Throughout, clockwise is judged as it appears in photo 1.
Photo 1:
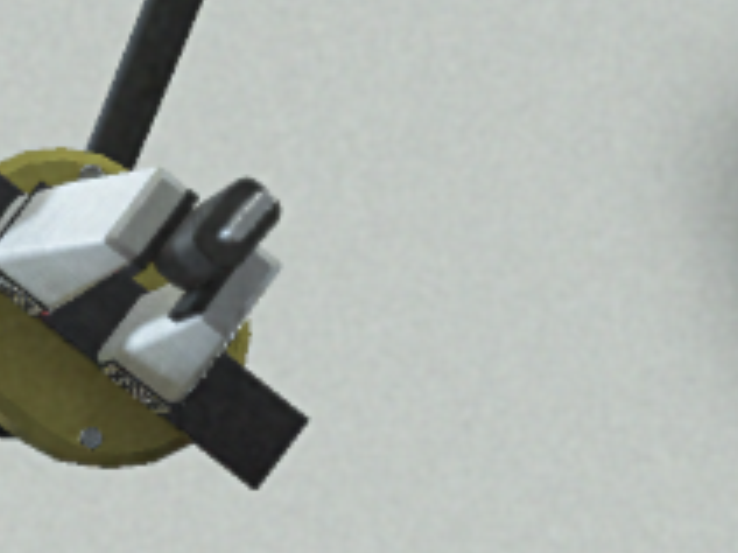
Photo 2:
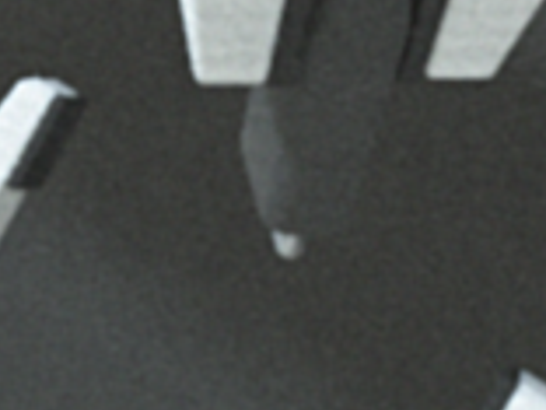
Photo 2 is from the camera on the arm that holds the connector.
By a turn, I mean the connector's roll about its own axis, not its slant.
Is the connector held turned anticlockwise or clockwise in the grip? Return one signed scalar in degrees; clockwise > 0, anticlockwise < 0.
4
